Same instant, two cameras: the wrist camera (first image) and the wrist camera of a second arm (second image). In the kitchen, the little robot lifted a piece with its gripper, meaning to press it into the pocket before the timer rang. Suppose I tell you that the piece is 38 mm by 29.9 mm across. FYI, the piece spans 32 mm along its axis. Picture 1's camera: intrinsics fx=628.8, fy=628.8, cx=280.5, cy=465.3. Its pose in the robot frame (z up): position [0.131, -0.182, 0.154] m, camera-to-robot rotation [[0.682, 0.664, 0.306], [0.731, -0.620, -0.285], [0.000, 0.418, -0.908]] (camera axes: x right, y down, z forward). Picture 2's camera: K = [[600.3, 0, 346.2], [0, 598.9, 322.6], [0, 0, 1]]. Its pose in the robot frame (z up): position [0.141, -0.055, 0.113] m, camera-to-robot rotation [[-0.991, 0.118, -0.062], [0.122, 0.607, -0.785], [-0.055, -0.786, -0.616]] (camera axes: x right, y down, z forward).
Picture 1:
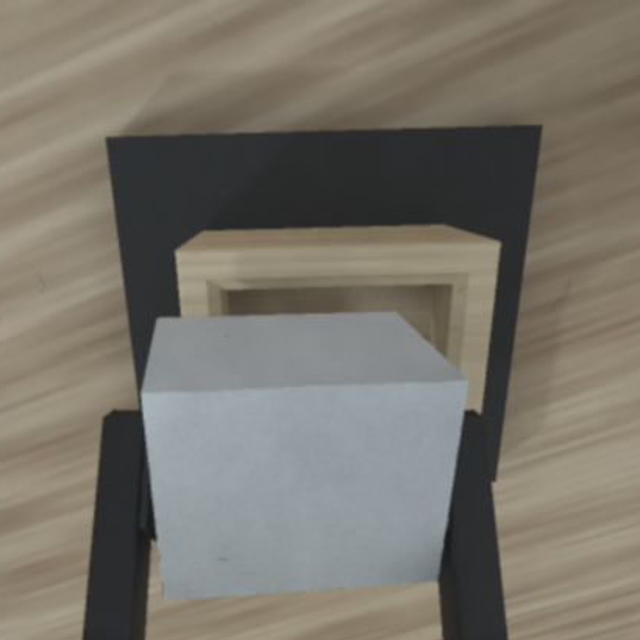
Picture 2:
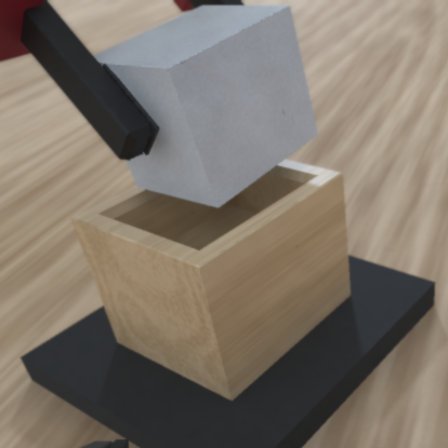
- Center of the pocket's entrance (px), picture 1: (336, 379)
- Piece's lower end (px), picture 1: (278, 402)
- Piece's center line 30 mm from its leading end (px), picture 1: (304, 491)
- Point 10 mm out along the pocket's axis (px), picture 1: (341, 397)
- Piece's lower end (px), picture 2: (229, 160)
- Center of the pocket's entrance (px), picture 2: (211, 193)
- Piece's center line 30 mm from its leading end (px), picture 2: (189, 39)
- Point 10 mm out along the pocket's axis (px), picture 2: (203, 155)
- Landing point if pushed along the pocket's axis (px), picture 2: (232, 176)
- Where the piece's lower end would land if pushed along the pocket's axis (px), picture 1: (278, 393)
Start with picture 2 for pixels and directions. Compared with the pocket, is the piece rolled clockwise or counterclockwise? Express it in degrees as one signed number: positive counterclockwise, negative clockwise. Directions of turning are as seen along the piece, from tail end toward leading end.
-1.4
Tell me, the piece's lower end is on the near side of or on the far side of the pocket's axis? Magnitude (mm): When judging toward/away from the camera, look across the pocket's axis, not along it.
Far side, 9 mm
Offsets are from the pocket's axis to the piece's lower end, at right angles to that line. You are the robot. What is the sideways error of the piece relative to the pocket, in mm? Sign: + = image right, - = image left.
+6 mm
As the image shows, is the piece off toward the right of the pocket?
Yes
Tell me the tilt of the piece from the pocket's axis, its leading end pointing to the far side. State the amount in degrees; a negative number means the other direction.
1.4
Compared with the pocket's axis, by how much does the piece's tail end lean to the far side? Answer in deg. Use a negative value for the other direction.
-1.4
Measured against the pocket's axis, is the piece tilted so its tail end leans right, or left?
Left
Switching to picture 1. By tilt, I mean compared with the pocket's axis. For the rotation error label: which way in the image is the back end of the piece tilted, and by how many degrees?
Right, 6.0°
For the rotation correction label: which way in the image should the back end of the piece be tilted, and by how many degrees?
Left, 6.0°
